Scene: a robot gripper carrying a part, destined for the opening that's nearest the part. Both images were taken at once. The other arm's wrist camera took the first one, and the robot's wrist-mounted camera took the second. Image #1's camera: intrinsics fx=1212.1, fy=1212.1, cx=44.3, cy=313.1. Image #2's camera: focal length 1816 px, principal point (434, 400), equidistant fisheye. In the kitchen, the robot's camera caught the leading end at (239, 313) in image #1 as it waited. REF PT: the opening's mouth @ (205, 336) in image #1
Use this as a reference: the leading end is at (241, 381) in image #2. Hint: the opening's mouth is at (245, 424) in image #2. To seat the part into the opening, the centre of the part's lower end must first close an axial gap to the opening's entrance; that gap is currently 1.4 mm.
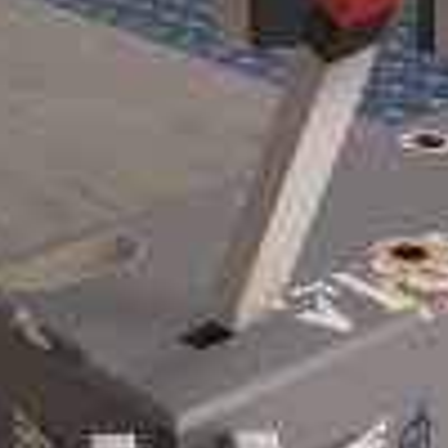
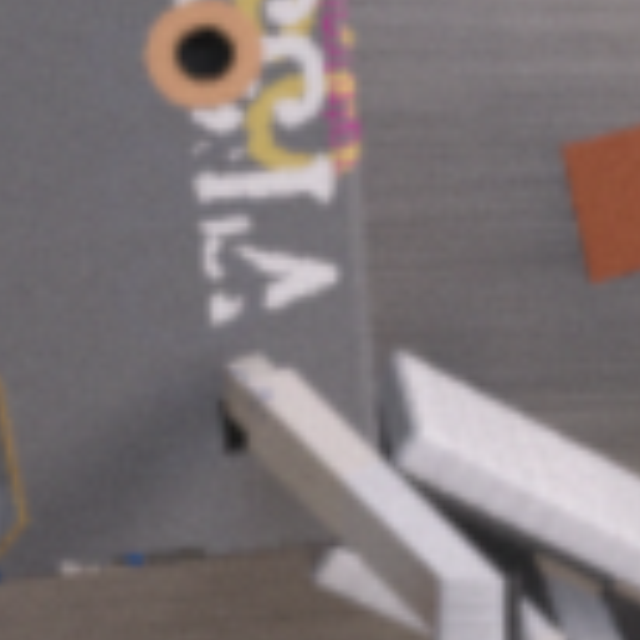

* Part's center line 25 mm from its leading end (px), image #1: (284, 194)
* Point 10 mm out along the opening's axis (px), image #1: (207, 268)
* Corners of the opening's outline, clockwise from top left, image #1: (176, 337), (211, 322), (235, 335), (199, 350)
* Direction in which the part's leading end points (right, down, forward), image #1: [-0.08, 0.57, 0.82]
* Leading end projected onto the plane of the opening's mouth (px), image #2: (240, 374)
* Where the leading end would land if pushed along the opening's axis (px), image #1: (239, 323)
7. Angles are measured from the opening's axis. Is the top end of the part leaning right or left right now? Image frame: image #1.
Right
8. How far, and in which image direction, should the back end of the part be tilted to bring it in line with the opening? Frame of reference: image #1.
10° to the left
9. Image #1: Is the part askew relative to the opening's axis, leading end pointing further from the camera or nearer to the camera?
Further
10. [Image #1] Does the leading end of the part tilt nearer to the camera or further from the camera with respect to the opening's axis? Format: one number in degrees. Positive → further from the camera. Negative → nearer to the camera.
27
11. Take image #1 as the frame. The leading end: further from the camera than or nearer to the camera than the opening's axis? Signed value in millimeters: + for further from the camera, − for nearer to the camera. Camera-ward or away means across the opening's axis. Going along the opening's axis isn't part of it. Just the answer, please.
4.1
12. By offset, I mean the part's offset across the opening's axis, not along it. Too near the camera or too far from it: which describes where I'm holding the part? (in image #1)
Too far from it.
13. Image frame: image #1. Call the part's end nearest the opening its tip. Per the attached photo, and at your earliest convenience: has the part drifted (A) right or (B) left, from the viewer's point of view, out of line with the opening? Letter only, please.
A
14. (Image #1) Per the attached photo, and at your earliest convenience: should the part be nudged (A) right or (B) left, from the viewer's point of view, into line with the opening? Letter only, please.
B
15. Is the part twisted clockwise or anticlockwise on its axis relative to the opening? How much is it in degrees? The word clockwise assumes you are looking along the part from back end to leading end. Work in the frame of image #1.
Hard to tell from this view: probably between 7 degrees clockwise and 22 degrees anticlockwise. A closer look or another angle would help.
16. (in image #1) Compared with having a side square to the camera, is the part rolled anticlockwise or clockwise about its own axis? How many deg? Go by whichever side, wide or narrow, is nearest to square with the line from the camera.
Can't tell exactly from this view: probably between 56 degrees clockwise and 6 degrees clockwise. A closer look or another angle would help.
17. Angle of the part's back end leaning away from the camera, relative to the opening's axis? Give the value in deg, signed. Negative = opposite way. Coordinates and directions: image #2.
12
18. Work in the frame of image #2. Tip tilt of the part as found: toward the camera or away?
As found, the tip is tilted 12° toward the camera.
